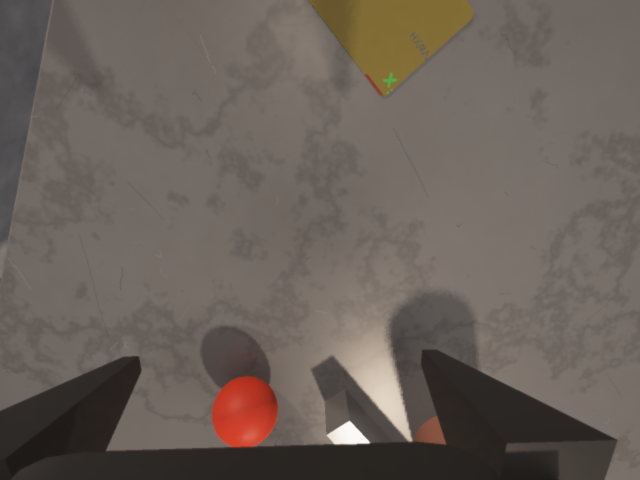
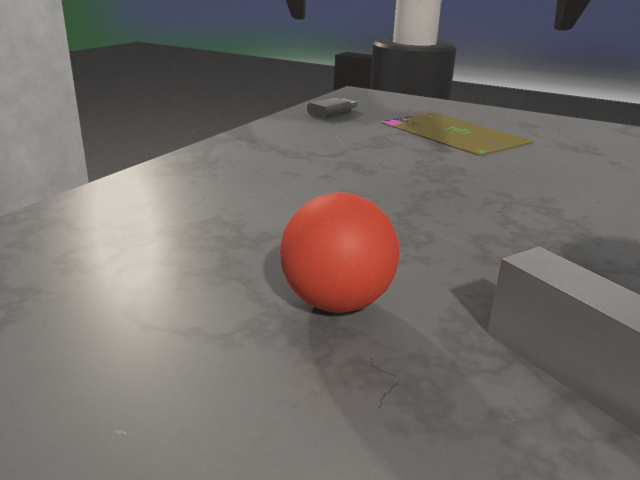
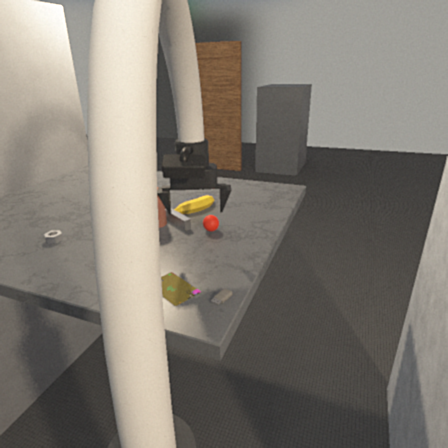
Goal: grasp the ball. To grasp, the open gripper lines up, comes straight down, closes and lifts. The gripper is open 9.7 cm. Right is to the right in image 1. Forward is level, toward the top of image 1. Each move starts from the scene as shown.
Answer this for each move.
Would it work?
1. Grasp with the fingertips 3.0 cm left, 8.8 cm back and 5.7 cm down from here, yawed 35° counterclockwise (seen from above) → Yes
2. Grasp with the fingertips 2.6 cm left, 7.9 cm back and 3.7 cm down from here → No
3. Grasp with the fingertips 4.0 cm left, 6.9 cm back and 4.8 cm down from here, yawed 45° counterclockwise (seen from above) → No
